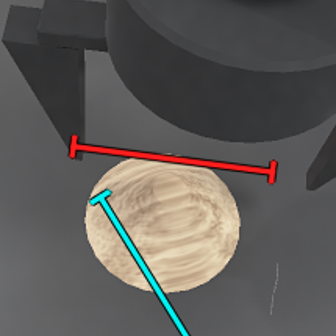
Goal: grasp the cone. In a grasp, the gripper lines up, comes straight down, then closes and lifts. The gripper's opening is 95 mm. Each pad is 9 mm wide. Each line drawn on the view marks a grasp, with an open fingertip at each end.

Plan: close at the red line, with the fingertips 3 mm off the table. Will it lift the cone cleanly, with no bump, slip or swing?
No
